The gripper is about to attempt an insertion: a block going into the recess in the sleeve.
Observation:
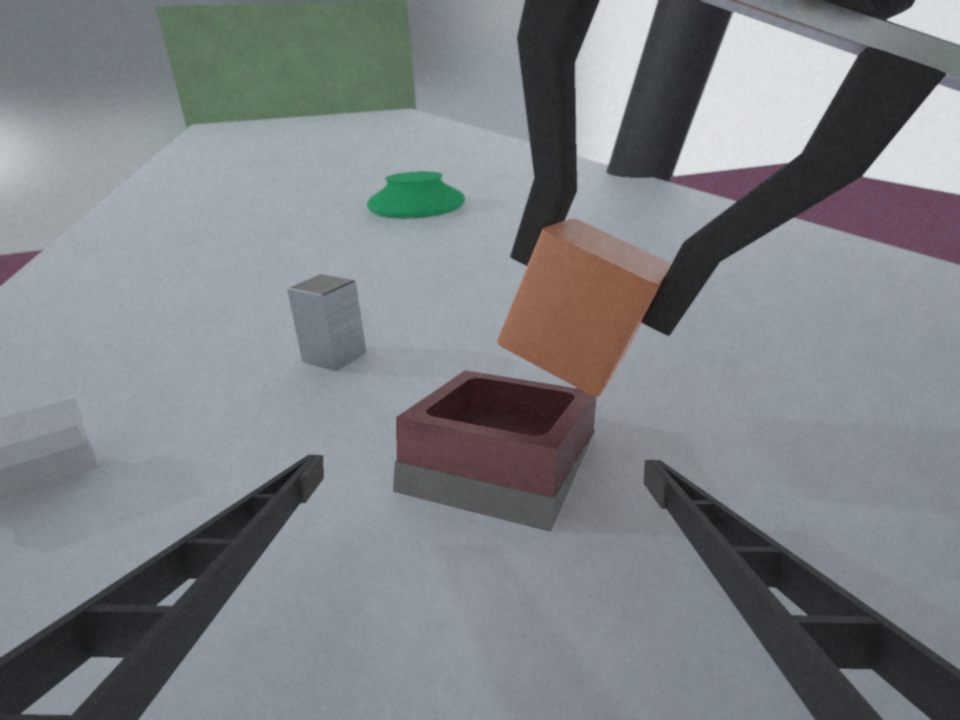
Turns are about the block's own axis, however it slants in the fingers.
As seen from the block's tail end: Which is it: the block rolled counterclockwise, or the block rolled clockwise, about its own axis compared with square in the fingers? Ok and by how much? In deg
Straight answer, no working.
0°
